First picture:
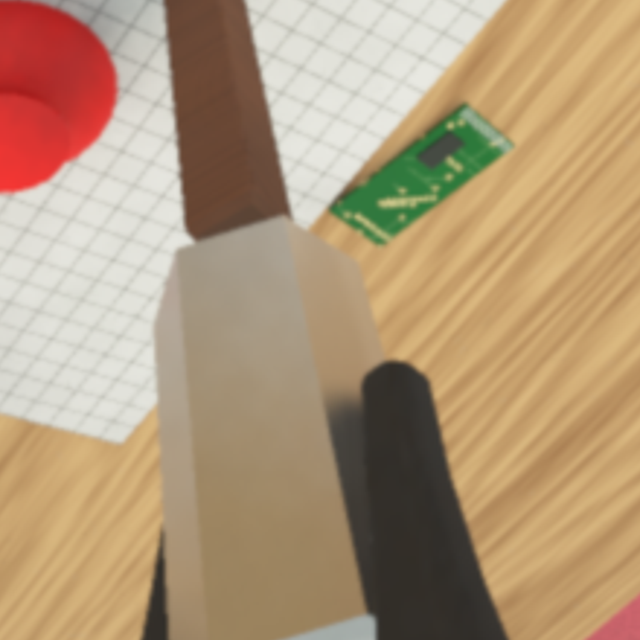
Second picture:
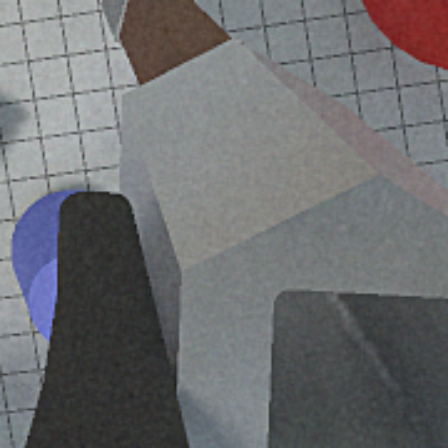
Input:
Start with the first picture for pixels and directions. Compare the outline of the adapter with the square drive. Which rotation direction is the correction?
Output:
Clockwise

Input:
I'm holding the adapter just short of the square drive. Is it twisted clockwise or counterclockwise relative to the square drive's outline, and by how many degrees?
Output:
Counterclockwise, 12 degrees.

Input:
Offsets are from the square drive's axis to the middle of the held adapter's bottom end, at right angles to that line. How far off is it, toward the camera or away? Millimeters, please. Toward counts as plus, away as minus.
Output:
+2.3 mm

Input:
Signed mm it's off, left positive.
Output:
-0.7 mm
